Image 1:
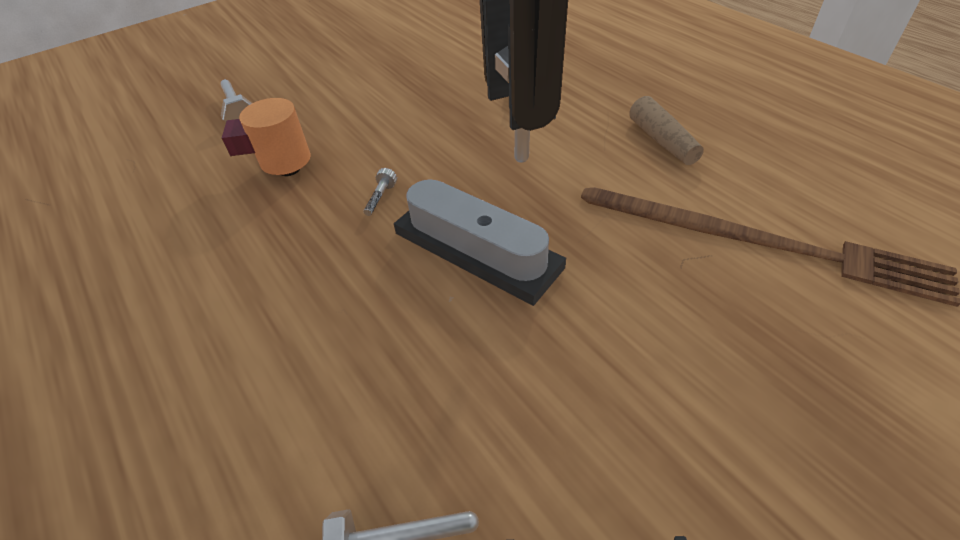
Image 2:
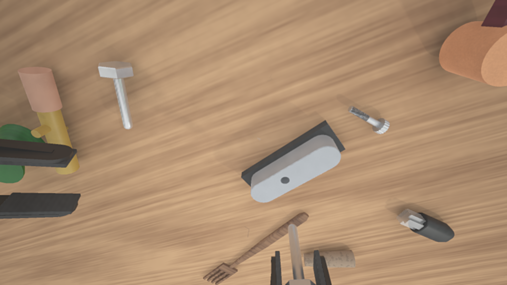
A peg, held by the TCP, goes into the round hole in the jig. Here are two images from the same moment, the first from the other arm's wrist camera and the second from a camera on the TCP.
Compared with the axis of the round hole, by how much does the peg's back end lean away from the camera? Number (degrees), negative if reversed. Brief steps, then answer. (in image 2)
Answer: If it were straight, the peg would be seen about 51° from end-on
It's seen about 53° from end-on
Its back end leans 53 - 51 = 2° farther from the camera, so its tip points closer to the camera
Answer: 2
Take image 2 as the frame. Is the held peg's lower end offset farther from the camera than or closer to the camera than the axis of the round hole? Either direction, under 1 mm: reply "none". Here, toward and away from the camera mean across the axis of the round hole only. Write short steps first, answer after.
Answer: Image 2: tip at (291, 225), round hole at (285, 180)
Image 1: tip at (521, 161), round hole at (484, 220)
Let g be the gap along the axis, d the offset away from image 2's camera, and s the offset to the right in image 2
s ≈ 0.7 mm
In image 2 it looks 26.6 mm out along the axis: 0.65 g + 0.76 d = 26.6
In image 1 it looks 14.9 mm across the axis (right is positive): 0.93 d - 0.38 s = 14.9
Solving: g = 21.9 mm, d = 16.3 mm
Answer: farther
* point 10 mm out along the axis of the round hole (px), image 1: (483, 200)
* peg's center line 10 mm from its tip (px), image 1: (522, 137)
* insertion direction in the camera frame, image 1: [0.05, 0.67, 0.74]
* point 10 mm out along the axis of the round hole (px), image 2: (286, 191)
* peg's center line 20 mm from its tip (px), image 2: (296, 257)
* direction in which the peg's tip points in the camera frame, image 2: [0.04, -0.53, 0.85]
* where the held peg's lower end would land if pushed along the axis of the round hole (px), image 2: (288, 198)
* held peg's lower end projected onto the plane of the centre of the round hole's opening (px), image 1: (521, 206)
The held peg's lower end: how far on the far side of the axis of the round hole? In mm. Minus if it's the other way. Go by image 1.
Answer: 7.5
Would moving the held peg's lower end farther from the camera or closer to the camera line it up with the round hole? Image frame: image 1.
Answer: closer
